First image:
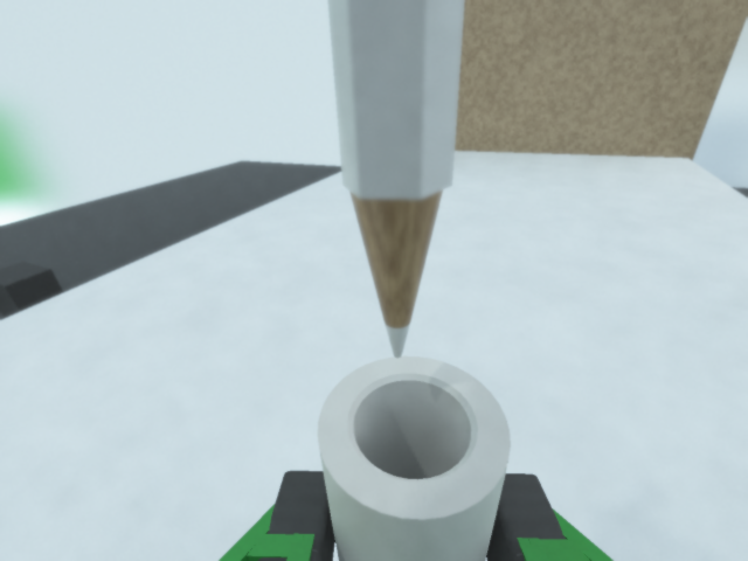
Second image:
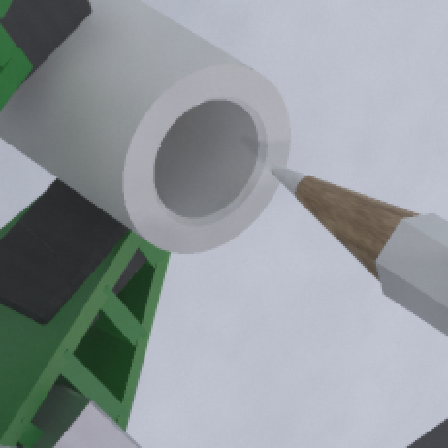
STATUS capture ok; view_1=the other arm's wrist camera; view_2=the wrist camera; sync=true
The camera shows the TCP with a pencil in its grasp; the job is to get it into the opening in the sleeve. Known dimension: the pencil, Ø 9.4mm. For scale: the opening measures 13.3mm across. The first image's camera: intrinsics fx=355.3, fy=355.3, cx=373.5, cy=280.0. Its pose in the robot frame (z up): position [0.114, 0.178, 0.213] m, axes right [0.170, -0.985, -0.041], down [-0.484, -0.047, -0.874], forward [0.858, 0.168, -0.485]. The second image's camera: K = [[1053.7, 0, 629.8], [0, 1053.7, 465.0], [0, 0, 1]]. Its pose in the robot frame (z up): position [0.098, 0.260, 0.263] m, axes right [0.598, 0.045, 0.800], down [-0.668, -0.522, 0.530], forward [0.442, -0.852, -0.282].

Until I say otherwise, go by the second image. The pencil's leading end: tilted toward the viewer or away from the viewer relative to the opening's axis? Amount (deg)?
0°
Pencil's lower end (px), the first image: (397, 355)
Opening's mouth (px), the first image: (411, 418)
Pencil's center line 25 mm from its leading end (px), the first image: (395, 102)
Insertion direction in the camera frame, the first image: [0.04, 0.87, 0.49]
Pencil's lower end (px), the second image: (273, 168)
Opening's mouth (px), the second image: (212, 163)
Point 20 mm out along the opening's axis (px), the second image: (350, 253)
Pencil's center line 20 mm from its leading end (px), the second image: (418, 259)
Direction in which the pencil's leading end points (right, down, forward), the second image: [-0.80, -0.53, 0.28]
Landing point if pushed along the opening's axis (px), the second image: (225, 137)
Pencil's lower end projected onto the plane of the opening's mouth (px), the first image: (398, 400)
